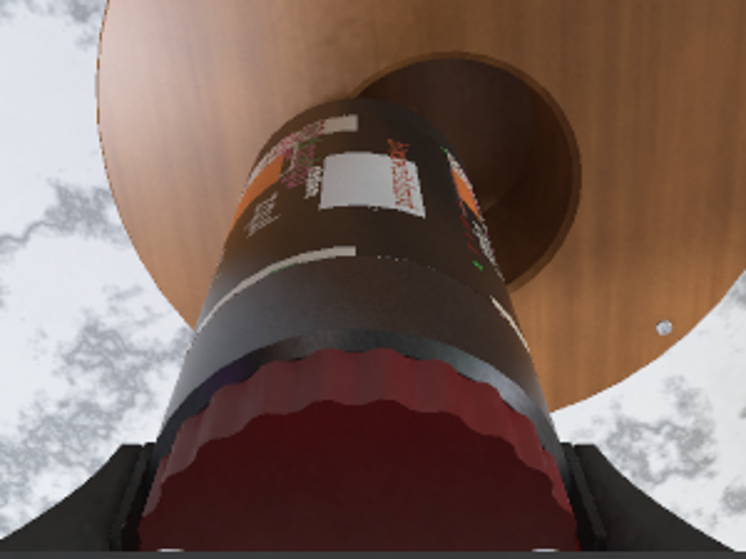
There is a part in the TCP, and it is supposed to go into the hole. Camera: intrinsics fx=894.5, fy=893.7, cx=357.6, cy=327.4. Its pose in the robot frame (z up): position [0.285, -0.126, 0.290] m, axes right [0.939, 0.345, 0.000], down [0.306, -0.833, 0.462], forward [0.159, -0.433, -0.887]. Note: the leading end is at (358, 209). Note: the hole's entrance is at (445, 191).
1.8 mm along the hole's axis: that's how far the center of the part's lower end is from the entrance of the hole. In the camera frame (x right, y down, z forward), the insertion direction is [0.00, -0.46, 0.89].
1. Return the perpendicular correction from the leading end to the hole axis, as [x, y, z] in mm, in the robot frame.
[20.1, 12.1, 0.0]
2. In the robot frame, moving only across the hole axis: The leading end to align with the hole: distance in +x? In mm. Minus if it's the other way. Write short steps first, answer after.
Move right ≈ 23.4 mm, along [0.88, 0.48, 0.00]
Move away from the camera ≈ -1.1 mm, along [0.48, -0.88, 0.00]
x: 23.4 × 0.88 + -1.1 × 0.48 = 20.1 mm
Answer: 20.1
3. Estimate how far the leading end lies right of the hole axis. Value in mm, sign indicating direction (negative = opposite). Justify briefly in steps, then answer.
Leading end at (358, 209), hole at (445, 191)
Gap along the axis ≈ 1.8 mm
Pushed straight in, it lands at (358, 207)
Its miss has a component of 88.2 px left
Scale that way ≈ 3.76 px/mm
Offset = 88.2 / 3.76 = 23.5 mm
Answer: -23.5
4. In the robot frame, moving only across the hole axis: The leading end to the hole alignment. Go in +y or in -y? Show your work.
Move right ≈ 23.4 mm, along [0.88, 0.48, 0.00]
Move away from the camera ≈ -1.1 mm, along [0.48, -0.88, 0.00]
y: 23.4 × 0.48 + -1.1 × -0.88 = 12.2 mm
Answer: +y
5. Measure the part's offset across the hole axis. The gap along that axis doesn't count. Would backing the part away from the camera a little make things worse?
Yes
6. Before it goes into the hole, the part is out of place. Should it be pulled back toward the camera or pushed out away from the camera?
Pulled back
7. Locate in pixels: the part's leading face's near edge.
(342, 105)
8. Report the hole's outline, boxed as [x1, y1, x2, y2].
[316, 59, 573, 306]
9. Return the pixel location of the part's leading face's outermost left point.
(255, 223)
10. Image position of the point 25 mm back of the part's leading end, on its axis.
(358, 245)
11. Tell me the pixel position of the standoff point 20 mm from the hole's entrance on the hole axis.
(452, 217)
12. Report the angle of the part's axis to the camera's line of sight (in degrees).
20
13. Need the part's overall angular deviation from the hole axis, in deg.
0
